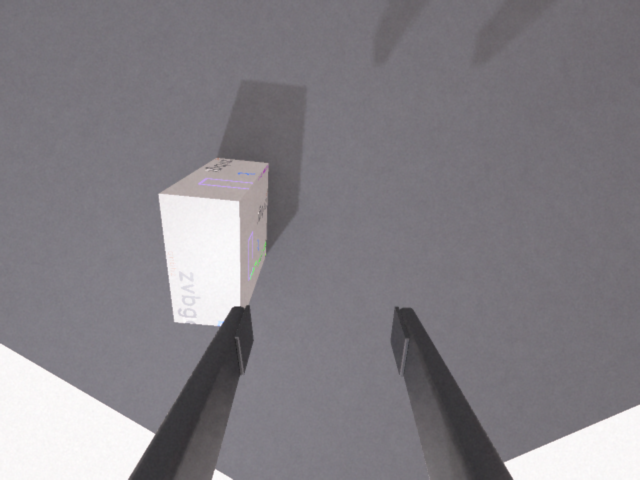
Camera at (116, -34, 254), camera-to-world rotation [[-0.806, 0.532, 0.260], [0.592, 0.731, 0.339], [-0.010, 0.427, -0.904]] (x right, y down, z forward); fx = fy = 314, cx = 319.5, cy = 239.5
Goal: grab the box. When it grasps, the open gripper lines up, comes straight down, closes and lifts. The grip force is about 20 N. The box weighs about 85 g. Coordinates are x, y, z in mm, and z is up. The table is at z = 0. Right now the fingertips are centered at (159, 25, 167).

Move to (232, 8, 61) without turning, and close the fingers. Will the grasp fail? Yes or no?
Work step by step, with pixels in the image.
Open fingertips: (188, 255) and (258, 255)
Their height above the table: 61 mm
Way in: clear.
The fingers overlap it by 36 mm from their tips.
Width at the pads: 42 mm
Once gripped, the pads press on it about 5° from head-on.
Weight: about 85 g
Center of mass: (227, 233), 11 mm horizontally from the middle of where it's gripped
The pads can hold that.
Answer: No

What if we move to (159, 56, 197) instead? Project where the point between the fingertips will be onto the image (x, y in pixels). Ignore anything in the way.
(383, 459)

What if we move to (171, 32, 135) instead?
(311, 300)

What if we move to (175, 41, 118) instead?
(316, 295)

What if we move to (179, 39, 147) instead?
(304, 334)

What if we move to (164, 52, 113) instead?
(344, 295)

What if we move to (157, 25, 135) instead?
(326, 272)

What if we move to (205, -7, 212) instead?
(72, 464)

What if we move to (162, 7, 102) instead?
(297, 221)
